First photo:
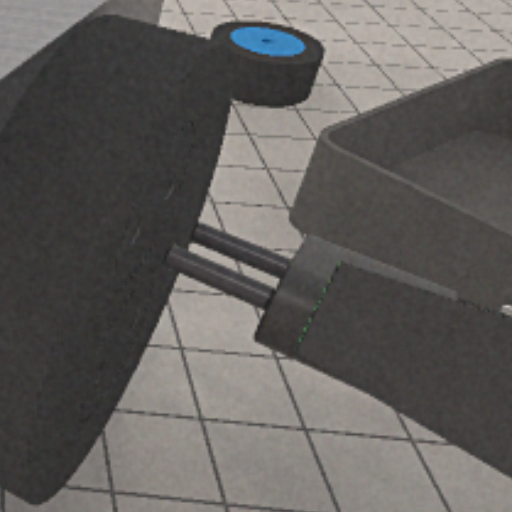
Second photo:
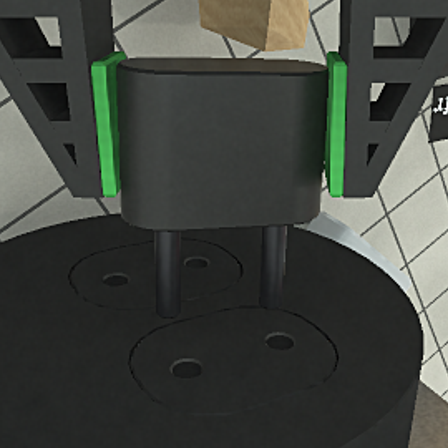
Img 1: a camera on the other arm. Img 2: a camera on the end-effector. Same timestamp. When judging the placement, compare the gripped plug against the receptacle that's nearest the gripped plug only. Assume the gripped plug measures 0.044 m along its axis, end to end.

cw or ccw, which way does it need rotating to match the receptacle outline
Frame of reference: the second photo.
ccw
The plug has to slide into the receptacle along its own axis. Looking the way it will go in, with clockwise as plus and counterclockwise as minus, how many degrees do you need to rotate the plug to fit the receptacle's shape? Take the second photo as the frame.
-16°
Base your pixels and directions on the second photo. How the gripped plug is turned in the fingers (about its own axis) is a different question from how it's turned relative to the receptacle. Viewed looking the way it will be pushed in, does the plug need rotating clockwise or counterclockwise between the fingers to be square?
clockwise
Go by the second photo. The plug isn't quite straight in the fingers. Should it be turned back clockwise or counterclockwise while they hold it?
It should be turned back clockwise, 16 degrees.
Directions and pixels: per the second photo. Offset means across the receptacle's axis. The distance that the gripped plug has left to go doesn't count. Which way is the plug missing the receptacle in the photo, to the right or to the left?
It's missing it to the left.
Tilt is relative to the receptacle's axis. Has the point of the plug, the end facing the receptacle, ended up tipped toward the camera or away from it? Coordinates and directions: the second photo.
Toward the camera
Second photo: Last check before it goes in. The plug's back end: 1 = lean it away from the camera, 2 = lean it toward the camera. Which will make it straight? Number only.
2
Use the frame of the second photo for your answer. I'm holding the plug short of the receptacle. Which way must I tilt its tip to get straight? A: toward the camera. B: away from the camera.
B
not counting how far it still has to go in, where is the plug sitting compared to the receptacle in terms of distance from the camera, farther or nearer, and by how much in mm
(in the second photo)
farther, 5 mm
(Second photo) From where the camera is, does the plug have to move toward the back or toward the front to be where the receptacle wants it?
front
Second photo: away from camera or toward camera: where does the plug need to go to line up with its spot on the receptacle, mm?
toward camera, 5 mm
